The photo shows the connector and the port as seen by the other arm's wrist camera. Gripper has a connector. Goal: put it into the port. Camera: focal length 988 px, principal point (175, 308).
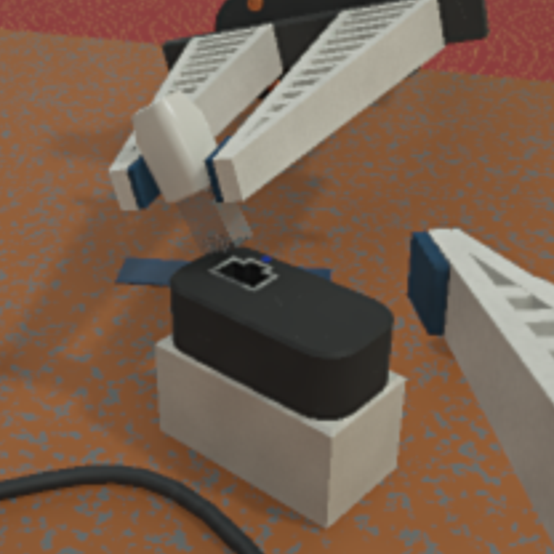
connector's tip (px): (228, 246)
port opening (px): (243, 273)
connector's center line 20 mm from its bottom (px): (189, 169)
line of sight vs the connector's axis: 80°
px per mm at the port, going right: 4.3
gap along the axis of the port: 6 mm
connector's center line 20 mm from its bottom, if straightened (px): (227, 167)
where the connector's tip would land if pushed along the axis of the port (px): (228, 267)
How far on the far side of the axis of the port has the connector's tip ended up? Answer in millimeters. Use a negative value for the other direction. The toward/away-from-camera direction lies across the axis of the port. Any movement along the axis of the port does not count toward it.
3
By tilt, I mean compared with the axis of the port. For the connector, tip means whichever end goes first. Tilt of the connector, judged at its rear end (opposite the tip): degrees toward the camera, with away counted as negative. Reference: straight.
-18°
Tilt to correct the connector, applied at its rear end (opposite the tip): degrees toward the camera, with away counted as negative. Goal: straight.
18°
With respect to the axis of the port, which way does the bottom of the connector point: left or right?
right
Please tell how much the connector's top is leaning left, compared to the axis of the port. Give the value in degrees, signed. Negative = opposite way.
26
